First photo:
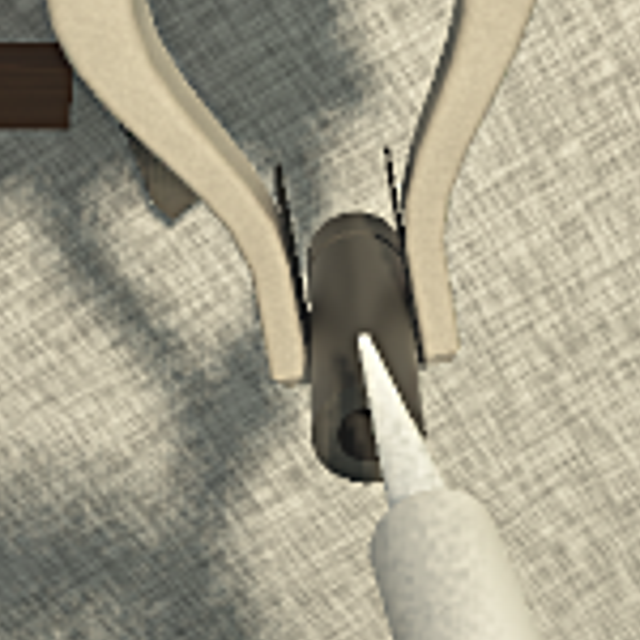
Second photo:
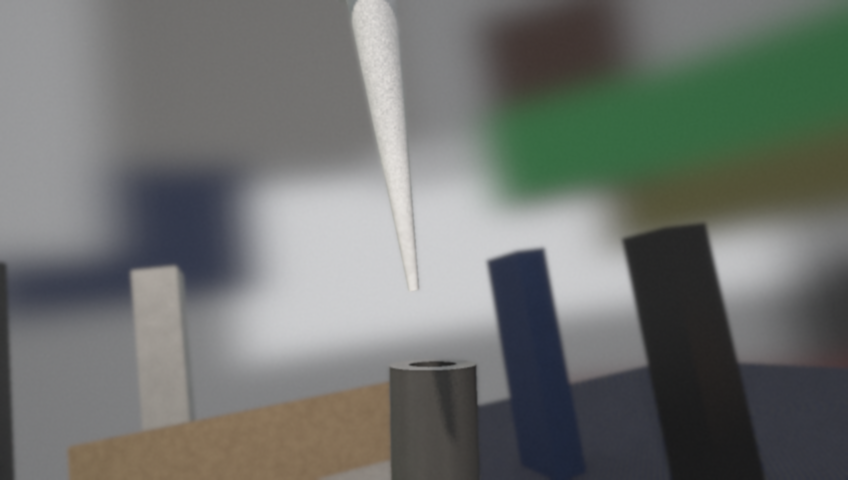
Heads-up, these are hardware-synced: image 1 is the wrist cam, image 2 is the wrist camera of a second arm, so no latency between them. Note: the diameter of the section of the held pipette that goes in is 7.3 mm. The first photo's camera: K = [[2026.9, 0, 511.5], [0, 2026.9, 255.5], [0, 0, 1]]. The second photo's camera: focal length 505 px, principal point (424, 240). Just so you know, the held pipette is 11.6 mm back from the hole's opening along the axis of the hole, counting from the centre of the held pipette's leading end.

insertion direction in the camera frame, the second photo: [0.02, 0.99, -0.12]
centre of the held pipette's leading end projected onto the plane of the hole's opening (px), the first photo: (360, 294)
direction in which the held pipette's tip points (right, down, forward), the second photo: [0.15, 0.98, -0.13]
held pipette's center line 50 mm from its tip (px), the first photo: (446, 583)
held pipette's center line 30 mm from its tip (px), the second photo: (382, 70)
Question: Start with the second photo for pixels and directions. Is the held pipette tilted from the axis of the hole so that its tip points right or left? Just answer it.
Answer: right
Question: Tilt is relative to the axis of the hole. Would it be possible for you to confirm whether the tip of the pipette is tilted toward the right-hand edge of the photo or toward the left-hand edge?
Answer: It is tilted toward the right-hand edge.
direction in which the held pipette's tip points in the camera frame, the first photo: [-0.22, -0.42, 0.88]
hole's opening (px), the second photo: (432, 364)
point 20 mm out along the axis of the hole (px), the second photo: (429, 242)
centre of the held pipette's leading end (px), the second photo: (414, 291)
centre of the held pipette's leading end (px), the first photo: (363, 339)
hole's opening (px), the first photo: (368, 434)
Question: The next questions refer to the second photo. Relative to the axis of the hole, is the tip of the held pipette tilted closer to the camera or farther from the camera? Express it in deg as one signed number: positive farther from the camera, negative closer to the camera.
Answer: -1
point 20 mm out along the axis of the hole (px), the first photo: (374, 522)
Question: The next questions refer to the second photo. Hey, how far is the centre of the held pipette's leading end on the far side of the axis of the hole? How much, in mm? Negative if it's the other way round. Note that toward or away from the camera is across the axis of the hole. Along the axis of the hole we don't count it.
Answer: -19.6
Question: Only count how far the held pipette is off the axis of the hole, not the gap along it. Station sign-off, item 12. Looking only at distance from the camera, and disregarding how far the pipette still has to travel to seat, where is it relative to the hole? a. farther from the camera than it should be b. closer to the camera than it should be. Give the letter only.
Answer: b
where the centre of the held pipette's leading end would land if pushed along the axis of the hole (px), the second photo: (415, 384)
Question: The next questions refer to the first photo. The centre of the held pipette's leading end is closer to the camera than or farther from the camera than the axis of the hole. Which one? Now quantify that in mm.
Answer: closer, 19.7 mm
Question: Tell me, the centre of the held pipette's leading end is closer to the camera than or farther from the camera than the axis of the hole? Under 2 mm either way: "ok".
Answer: closer
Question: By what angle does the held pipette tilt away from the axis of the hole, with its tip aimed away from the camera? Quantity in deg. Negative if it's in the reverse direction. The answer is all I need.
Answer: 0
